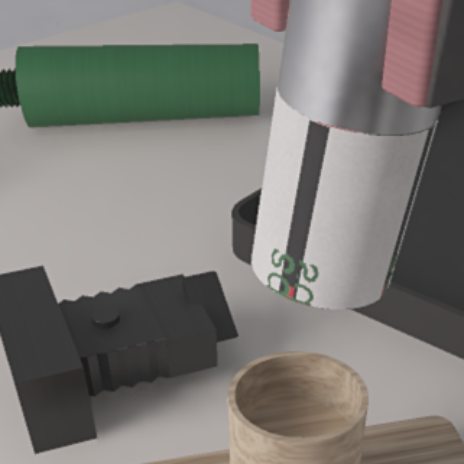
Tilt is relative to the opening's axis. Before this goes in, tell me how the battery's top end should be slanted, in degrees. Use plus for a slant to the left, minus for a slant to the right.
+8°
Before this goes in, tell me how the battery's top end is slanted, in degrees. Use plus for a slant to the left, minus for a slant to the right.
-8°
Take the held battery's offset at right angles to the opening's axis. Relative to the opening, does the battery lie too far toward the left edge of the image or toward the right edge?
It lies too far toward the right edge.
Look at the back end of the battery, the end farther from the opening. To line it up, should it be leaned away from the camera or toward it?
Toward it
